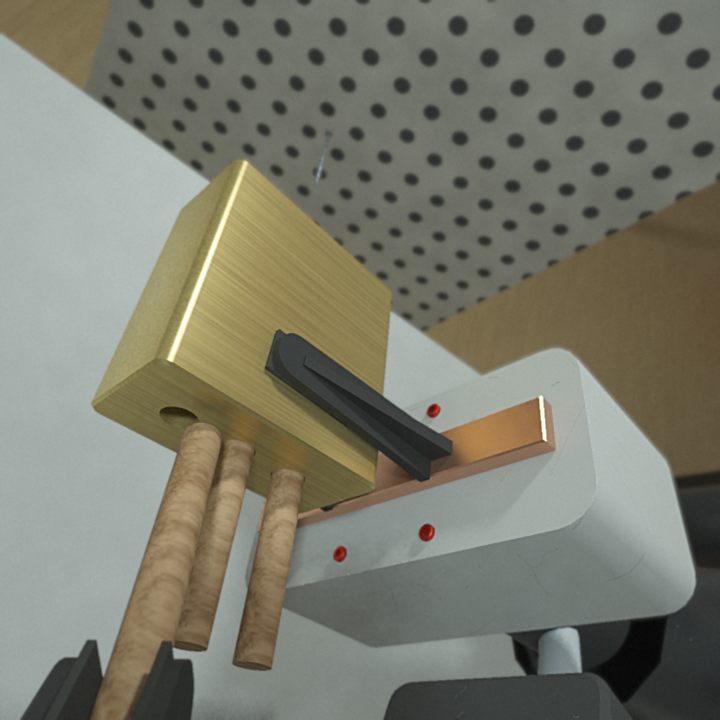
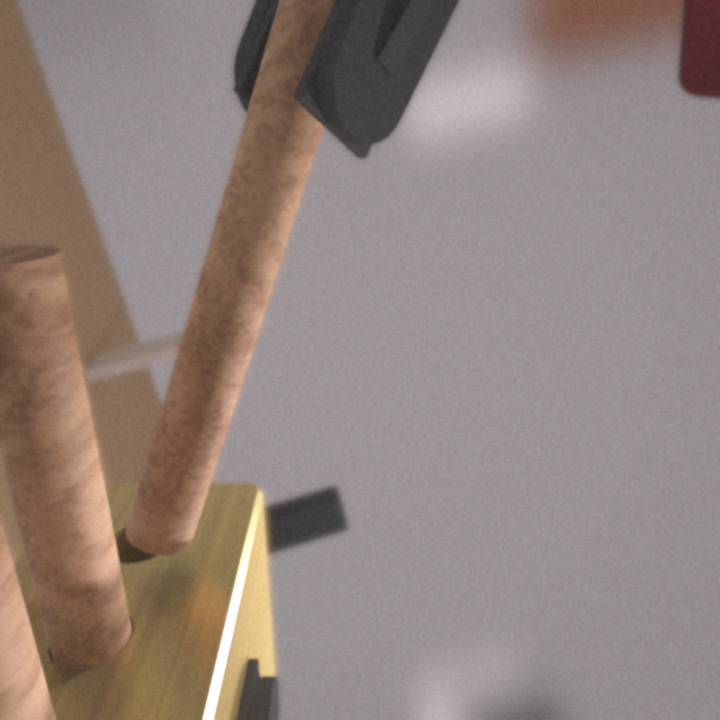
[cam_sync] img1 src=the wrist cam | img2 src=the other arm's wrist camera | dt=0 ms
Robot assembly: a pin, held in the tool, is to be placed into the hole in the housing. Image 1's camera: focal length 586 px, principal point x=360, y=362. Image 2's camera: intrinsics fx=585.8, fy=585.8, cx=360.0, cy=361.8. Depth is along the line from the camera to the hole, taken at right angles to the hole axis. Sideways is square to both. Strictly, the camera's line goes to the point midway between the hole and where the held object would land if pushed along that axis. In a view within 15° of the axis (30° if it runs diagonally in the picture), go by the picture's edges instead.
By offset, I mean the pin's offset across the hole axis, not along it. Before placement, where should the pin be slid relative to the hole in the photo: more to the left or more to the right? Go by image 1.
It should be slid more to the left.
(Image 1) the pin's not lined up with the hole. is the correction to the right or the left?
to the left
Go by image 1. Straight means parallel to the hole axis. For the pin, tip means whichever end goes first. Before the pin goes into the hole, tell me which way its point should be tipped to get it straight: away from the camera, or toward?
Toward
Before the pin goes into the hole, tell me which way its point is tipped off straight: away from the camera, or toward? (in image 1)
Away
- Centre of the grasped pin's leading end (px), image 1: x=202, y=438
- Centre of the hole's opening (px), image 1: x=179, y=417
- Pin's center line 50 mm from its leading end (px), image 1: x=145, y=640
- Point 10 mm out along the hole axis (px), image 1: x=166, y=454
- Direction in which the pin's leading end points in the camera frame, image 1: [-0.05, -0.53, 0.85]
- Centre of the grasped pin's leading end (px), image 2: x=159, y=535
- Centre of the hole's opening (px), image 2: x=139, y=541
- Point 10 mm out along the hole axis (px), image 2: x=129, y=483
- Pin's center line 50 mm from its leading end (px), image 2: x=269, y=173
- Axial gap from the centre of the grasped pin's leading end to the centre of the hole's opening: 5 mm
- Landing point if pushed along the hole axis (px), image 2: x=163, y=563
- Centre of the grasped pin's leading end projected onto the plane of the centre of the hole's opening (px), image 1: x=207, y=420
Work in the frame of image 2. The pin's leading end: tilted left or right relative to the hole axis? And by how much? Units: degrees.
Left, 21°
